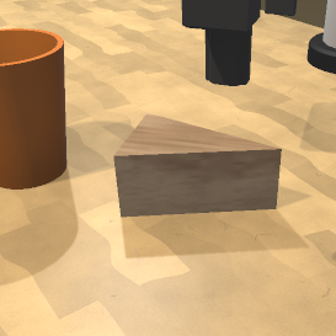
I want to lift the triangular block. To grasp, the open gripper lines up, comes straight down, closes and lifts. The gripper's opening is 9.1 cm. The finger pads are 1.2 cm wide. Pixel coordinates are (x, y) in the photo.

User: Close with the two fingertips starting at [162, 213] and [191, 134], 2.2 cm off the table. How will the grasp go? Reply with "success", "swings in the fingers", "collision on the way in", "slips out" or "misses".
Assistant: success
